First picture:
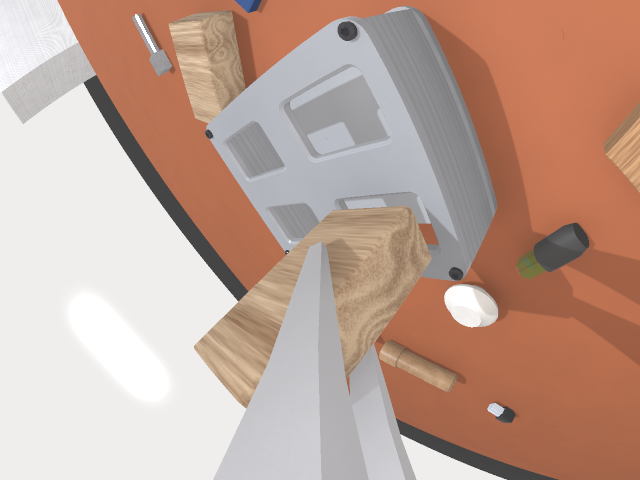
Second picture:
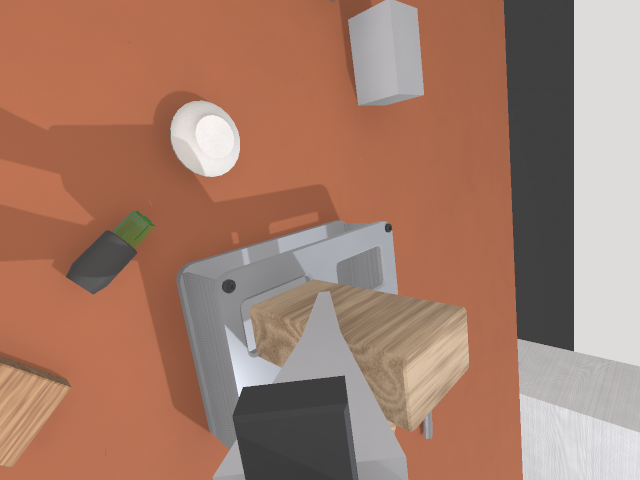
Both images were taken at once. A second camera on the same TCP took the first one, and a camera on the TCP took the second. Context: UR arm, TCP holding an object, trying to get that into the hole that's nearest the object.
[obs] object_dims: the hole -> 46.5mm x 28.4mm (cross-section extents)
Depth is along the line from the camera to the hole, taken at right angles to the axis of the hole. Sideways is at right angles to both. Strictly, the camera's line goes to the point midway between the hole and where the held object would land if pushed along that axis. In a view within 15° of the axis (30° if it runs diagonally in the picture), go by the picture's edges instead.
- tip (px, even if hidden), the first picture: (379, 233)
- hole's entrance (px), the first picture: (384, 225)
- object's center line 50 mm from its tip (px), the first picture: (302, 321)
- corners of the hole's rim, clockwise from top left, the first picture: (334, 201), (416, 194), (440, 253), (360, 247)
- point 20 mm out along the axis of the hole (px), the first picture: (358, 255)
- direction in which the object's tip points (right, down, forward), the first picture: [0.62, -0.63, 0.46]
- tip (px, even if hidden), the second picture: (288, 315)
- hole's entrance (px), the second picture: (283, 312)
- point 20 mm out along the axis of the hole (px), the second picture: (308, 320)
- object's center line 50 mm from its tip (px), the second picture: (364, 339)
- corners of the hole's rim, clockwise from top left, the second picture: (241, 303), (311, 274), (317, 320), (251, 357)
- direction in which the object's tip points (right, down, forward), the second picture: [-0.70, -0.05, 0.71]
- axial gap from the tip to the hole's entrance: 0.54 cm
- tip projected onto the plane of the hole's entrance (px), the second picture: (282, 313)
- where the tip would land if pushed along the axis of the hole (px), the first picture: (385, 225)
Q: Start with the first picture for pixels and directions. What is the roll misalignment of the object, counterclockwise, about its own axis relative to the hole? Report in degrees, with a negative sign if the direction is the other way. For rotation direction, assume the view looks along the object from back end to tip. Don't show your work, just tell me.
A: 0
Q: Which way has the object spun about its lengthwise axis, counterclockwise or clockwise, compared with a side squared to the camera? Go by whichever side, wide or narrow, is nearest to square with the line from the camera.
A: clockwise
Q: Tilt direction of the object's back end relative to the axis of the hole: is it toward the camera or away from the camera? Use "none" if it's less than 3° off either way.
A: none
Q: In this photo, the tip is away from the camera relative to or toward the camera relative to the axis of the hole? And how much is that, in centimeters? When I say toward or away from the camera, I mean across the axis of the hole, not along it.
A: toward, 0.06 cm
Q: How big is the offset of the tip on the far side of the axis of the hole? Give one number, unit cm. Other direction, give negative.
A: -0.06
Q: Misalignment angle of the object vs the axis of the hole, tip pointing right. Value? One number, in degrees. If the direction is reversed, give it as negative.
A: 0
